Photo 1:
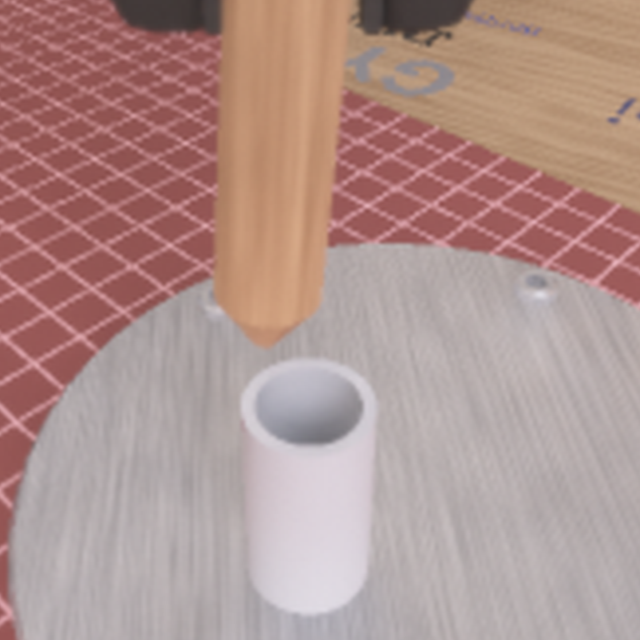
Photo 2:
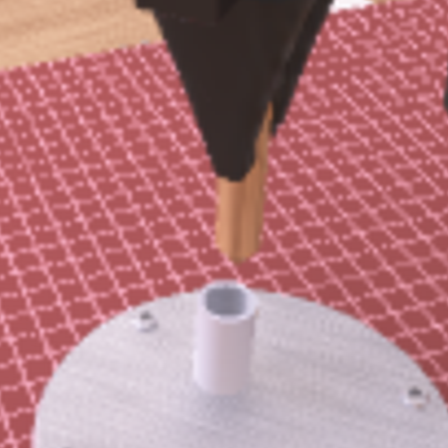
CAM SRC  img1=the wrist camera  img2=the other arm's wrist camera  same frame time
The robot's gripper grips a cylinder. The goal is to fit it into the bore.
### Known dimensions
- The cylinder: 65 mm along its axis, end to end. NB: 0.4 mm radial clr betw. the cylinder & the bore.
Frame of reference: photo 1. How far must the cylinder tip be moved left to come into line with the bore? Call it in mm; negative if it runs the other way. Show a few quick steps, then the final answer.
Lower end at (264,341), bore at (308,404)
Gap along the axis ≈ 8.9 mm
Pushed straight in, it lands at (266,404)
Its miss has a component of 42.7 px left
Scale that way ≈ 9.4 px/mm
Offset = 42.7 / 9.4 = 4.5 mm
=> -4.5
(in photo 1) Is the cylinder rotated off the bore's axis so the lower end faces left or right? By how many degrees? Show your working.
Lower end at (264,341)
30 mm back along its center line: (281,80)
If it were straight, that would be at (259,79)
The difference has a component of 22.1 px right
At about 11.5 px/mm, that's 22.1 / 11.5 = 1.9 mm
Its rear end leans asin(1.9 / 30) = 4° that way, so its lower end points left
=> 4° left
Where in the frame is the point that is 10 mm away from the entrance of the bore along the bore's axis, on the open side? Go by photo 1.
(309,333)
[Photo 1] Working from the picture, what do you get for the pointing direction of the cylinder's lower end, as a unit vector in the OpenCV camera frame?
[-0.06, 0.86, 0.51]
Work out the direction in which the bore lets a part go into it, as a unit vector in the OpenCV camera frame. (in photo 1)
[0.00, 0.86, 0.51]
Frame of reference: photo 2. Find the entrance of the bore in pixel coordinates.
(227,300)
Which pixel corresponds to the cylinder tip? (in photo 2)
(237,261)
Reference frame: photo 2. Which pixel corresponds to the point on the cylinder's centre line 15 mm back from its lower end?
(240,213)
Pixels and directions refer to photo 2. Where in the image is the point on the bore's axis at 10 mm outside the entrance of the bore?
(229,269)
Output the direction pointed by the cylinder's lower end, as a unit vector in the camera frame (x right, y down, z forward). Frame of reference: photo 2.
[0.03, 0.73, 0.68]
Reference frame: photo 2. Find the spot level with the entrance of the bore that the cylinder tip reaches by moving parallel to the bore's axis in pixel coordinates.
(234,289)
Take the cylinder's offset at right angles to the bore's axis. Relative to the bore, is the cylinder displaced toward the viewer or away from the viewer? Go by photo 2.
Away from the viewer
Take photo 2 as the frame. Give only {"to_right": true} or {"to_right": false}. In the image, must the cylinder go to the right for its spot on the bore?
{"to_right": false}
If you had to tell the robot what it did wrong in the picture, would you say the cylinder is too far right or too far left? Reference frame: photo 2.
I'd say it's too far right.
